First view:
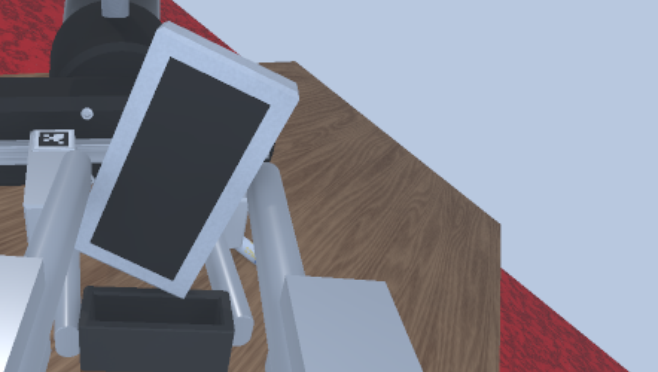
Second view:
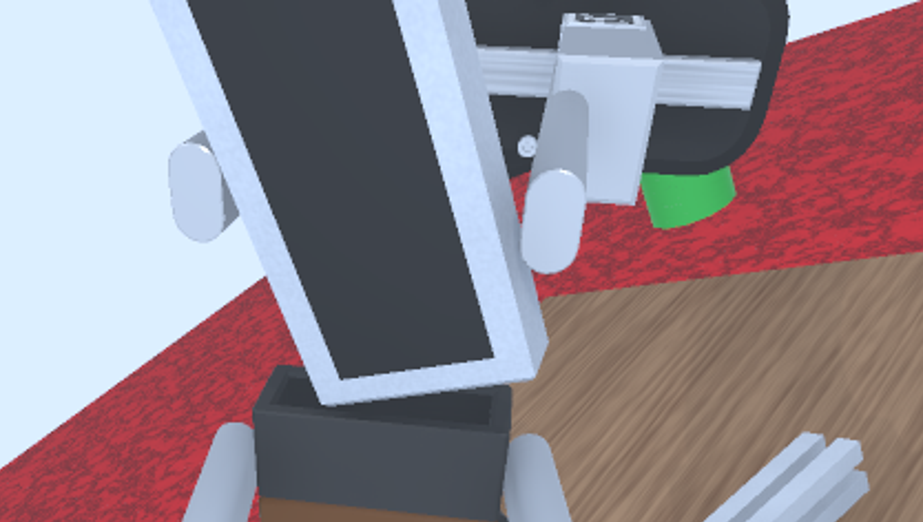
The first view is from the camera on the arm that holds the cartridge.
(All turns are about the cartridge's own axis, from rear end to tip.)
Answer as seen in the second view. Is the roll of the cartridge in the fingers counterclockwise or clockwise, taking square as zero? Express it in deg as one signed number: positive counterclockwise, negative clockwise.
-7.7

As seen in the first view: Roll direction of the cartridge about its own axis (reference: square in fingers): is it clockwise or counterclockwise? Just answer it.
Clockwise

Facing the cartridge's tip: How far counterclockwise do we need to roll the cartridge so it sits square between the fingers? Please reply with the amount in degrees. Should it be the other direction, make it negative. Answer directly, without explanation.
-7.7

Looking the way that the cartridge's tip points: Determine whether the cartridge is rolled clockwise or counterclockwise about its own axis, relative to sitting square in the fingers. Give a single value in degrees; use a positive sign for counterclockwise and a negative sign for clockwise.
-7.7
